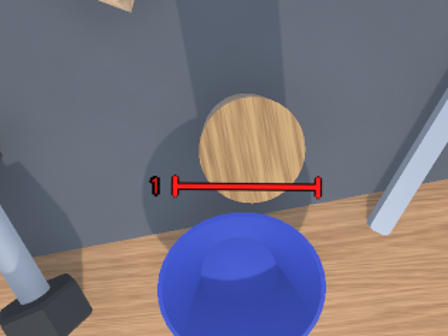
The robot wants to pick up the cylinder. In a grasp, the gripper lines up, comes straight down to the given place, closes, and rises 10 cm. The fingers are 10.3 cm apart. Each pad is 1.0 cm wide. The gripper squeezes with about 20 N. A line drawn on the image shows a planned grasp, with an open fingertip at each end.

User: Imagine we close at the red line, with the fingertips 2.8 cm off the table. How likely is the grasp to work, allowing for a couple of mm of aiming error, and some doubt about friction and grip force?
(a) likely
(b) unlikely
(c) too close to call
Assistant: b
